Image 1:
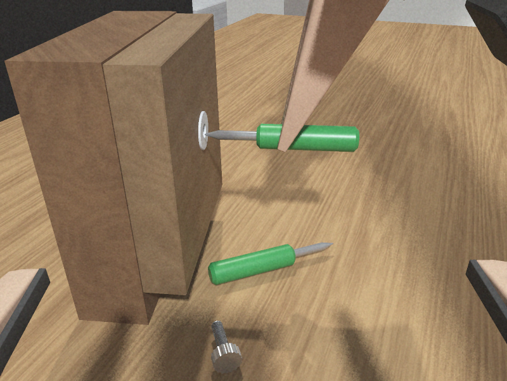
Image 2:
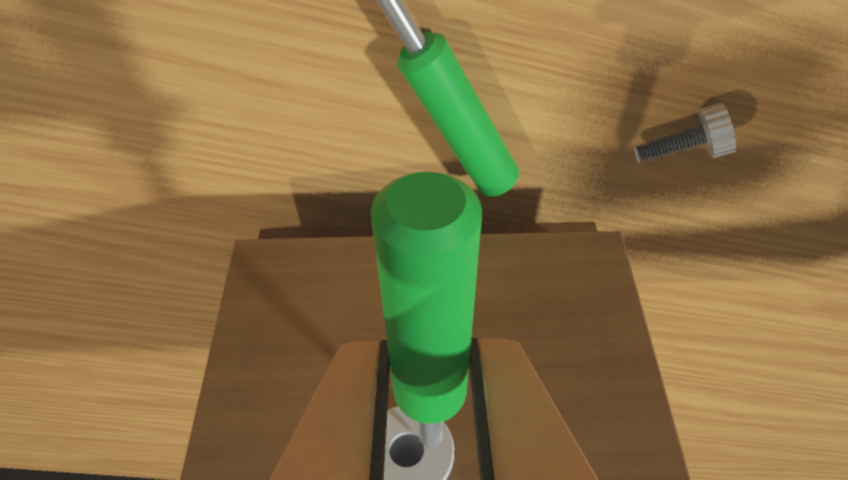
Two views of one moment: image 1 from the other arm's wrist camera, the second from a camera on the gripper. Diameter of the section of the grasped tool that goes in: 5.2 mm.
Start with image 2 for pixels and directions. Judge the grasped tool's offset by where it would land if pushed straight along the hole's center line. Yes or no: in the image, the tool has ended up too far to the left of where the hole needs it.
No
